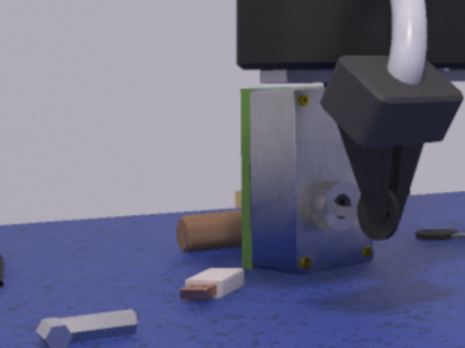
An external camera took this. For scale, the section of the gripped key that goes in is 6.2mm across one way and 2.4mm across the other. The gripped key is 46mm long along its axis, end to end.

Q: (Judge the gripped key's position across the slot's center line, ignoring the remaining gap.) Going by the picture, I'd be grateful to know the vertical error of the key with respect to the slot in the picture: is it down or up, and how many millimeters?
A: Down, 1.5 mm

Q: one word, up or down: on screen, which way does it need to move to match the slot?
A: up

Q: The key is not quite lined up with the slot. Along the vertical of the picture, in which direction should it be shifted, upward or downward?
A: Upward

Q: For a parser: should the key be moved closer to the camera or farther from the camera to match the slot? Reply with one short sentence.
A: It should be moved farther from the camera.

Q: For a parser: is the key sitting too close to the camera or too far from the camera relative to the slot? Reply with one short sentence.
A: It is too close to the camera.

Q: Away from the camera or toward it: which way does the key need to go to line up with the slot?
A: away
